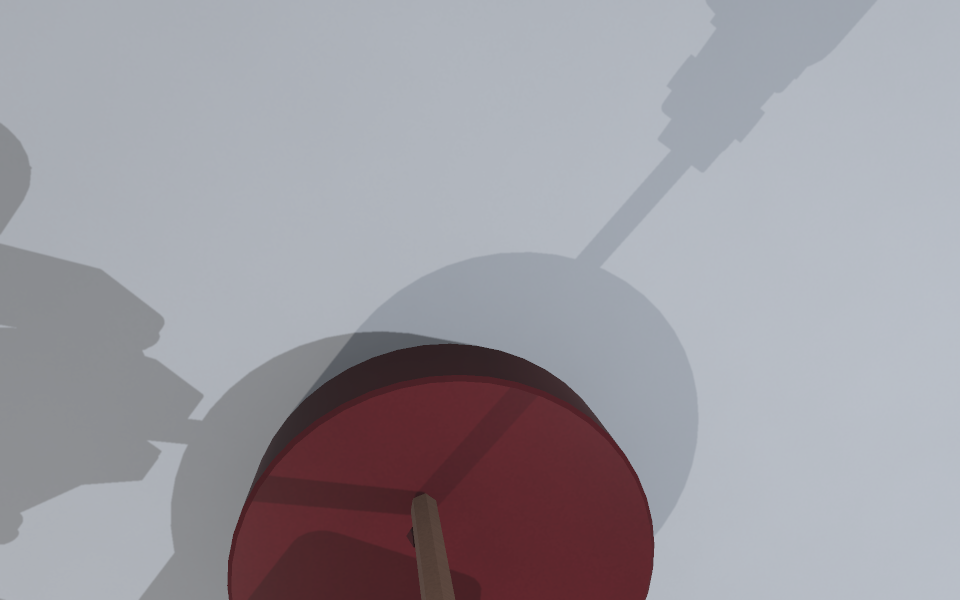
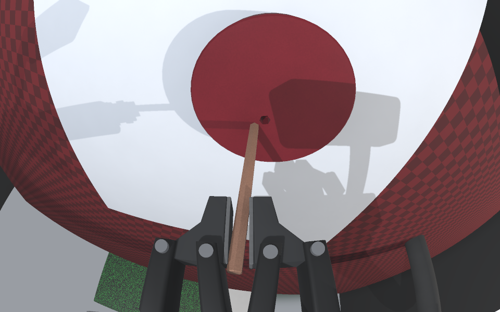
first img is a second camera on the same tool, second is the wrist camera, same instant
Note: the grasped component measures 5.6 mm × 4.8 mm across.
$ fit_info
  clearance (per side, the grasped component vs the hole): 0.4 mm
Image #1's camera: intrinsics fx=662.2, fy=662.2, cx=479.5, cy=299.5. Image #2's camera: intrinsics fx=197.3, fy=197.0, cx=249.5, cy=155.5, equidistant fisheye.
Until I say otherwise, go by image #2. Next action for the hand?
Turn the grasped component 22 degrees clockwise, as seen from its rear end. Shift the grasped component 5.8 mm right and 4.5 mm toward the camera. Then push it straight in.
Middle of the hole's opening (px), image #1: (421, 535)
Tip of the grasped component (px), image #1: (423, 504)
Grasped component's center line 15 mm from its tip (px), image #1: (429, 546)
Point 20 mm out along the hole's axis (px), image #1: (427, 598)
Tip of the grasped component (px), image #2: (254, 126)
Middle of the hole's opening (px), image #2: (264, 120)
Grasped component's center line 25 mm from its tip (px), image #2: (250, 154)
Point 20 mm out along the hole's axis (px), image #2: (264, 142)
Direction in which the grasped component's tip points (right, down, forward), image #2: [0.09, -0.67, 0.73]
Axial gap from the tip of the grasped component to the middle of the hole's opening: 0.2 mm
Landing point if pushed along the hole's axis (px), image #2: (254, 126)
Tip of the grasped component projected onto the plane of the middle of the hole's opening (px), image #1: (423, 504)
